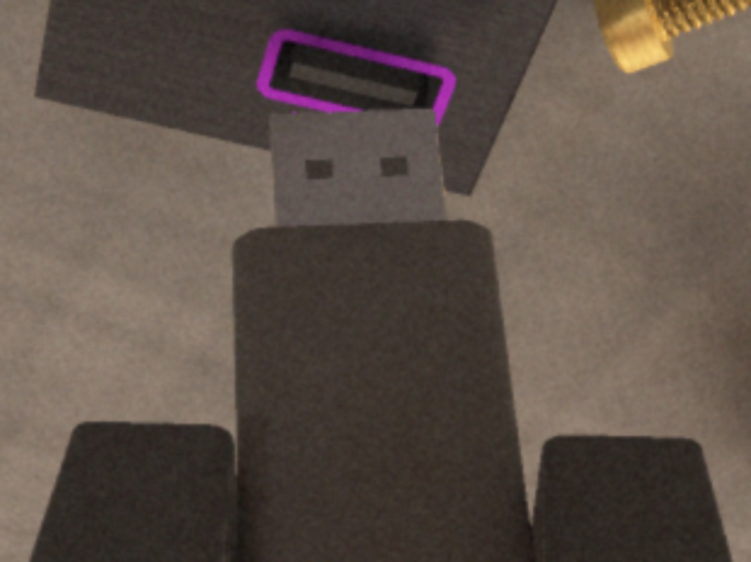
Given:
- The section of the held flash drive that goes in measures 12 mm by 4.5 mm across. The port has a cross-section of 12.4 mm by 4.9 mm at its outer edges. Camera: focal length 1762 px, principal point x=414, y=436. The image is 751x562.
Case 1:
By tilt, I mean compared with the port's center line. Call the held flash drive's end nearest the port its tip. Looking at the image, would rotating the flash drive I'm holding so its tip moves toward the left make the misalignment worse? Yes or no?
Yes

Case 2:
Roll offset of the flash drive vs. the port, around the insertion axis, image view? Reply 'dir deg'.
ccw 15.0

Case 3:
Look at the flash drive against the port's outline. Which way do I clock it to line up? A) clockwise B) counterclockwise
A

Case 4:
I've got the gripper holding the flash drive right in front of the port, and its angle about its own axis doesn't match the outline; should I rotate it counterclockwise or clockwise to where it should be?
Rotate it 15.0° clockwise.

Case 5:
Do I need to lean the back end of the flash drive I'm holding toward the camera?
Yes.

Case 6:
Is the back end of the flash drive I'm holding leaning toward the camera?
No.

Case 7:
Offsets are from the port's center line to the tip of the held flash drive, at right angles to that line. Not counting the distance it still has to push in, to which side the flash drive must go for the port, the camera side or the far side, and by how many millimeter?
To the camera side, 0.7 mm.

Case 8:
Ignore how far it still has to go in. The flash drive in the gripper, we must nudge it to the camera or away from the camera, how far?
To the camera, 0.7 mm.
